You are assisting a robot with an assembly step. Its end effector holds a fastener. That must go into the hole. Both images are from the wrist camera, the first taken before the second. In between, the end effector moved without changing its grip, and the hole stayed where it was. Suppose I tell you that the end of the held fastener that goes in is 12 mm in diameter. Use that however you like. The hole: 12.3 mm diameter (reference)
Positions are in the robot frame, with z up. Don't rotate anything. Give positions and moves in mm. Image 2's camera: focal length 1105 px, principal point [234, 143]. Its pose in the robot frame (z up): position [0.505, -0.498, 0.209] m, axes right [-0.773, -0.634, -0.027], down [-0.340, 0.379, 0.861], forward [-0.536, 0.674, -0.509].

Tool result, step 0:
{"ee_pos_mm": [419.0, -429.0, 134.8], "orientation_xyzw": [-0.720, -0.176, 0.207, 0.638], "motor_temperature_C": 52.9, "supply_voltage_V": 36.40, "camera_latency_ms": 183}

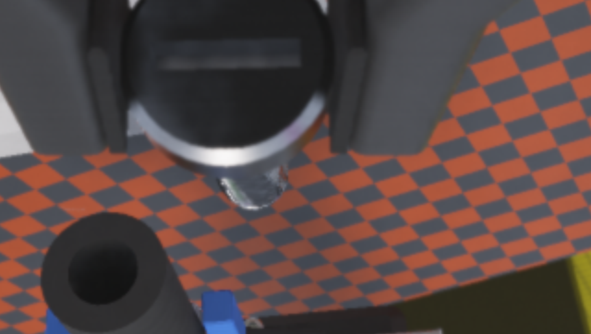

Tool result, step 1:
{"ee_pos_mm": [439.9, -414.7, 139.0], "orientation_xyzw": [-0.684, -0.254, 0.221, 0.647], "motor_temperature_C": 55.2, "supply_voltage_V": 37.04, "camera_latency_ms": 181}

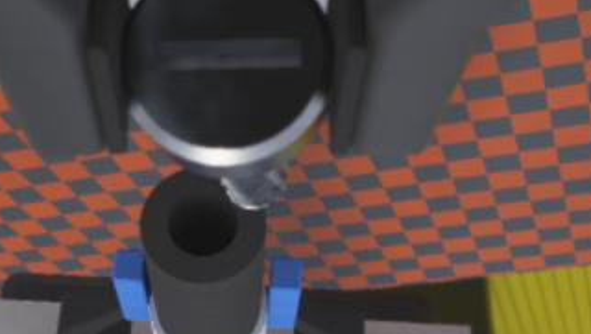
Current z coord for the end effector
139.0 mm
